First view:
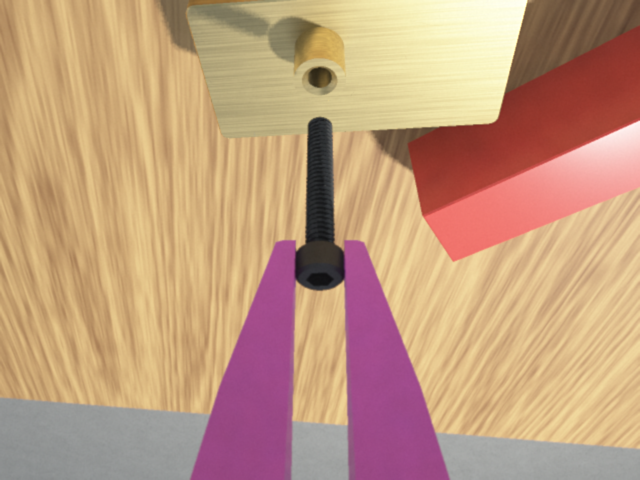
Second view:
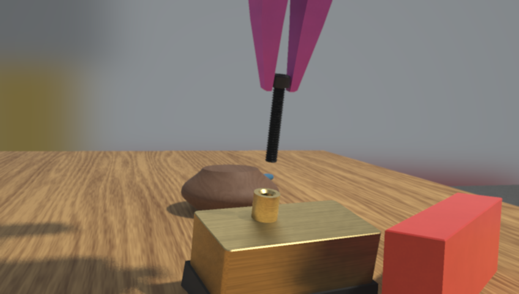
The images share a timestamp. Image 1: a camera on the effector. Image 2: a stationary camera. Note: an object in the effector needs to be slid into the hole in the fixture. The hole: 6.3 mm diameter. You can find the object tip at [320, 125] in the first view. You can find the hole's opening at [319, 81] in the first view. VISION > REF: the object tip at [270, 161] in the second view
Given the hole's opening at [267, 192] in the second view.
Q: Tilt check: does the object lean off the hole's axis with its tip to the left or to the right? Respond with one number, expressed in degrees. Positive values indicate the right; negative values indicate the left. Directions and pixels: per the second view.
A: 0

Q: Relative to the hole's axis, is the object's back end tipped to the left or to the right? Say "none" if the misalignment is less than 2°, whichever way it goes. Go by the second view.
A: none

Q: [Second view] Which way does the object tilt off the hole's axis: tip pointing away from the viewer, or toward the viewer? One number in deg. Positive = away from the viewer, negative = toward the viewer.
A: 0

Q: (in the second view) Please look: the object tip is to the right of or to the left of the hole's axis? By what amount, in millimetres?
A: 0.0 mm
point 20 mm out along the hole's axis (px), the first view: [320, 136]
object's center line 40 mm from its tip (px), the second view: [280, 79]
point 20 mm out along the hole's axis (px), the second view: [271, 154]
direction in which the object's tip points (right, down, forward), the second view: [-0.10, 0.96, 0.27]
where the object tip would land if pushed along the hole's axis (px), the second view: [267, 192]
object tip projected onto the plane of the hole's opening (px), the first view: [319, 81]

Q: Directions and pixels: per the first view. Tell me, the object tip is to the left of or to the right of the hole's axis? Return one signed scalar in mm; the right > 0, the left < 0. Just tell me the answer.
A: 0.0

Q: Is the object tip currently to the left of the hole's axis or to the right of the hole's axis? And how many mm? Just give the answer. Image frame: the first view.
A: 0.0 mm
